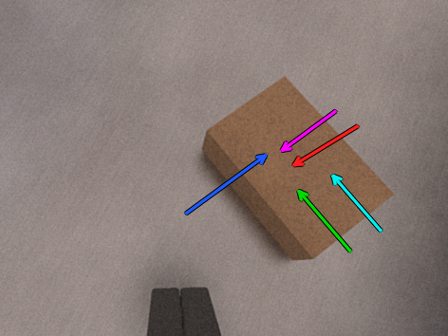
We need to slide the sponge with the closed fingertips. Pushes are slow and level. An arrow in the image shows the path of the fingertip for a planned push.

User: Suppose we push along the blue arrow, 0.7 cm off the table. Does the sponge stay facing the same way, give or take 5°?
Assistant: No.
